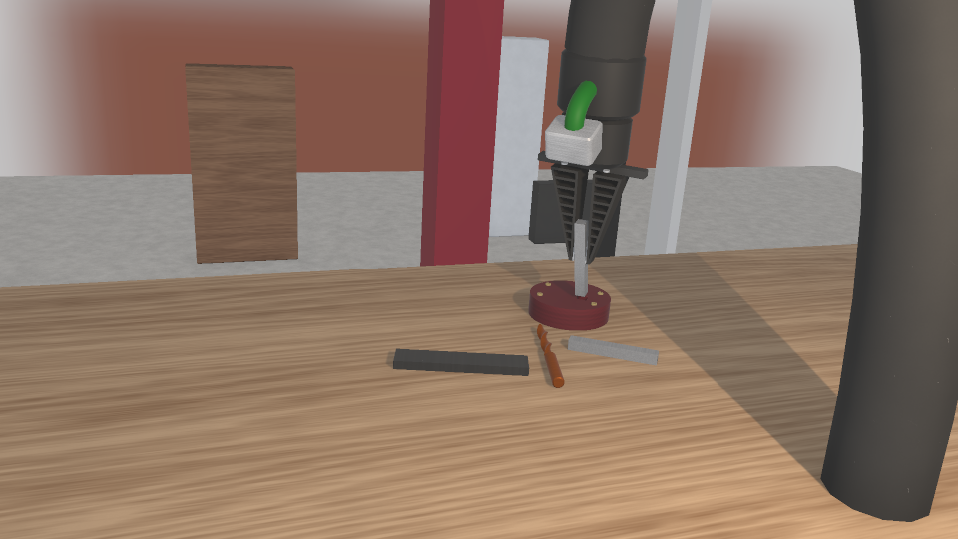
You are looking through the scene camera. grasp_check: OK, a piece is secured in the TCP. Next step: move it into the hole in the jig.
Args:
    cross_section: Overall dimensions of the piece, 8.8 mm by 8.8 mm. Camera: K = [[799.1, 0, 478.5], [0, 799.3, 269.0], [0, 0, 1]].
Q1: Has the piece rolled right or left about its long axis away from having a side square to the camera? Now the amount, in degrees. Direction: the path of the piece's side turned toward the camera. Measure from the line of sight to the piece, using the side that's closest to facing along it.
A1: Can't tell exactly from this view: probably between 47° left and 2° left. I'd look again from closer, or from another side.

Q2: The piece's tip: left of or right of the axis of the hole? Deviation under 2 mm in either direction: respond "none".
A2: none

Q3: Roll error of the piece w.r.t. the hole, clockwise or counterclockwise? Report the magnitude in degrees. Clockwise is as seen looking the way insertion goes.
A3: Can't tell exactly from this view: somewhere between 43° clockwise and 2° counterclockwise. A closer look or another angle would help.

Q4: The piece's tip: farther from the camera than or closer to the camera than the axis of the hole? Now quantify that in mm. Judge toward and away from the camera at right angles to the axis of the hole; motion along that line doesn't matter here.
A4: Unclear from this view: probably between 6.0 mm closer and 4.0 mm farther. A closer look or another angle would help.

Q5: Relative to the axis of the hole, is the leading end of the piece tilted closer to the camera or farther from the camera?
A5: Farther

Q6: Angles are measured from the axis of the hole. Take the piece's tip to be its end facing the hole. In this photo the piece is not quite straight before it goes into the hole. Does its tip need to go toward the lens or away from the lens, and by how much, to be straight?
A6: Toward the lens, 11°

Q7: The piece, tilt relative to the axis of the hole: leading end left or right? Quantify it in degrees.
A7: Right, 5°

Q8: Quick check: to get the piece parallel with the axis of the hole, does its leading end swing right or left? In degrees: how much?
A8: Left, 5°

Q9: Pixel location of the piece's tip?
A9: [581, 294]

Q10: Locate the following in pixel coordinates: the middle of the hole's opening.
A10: [582, 298]

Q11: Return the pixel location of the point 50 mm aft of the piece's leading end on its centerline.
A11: [581, 242]

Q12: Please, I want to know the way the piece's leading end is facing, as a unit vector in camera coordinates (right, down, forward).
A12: [0.06, 0.87, 0.49]

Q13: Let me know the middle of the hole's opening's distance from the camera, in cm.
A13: 68.8 cm

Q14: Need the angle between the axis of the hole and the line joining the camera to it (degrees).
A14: 69°

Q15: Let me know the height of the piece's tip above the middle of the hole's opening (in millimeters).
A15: 3.8 mm

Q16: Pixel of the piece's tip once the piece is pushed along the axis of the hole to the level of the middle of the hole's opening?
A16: [580, 298]

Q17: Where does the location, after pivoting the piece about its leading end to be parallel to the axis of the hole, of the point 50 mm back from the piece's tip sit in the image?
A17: [587, 237]

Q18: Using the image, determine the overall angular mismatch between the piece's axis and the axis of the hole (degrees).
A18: 12°
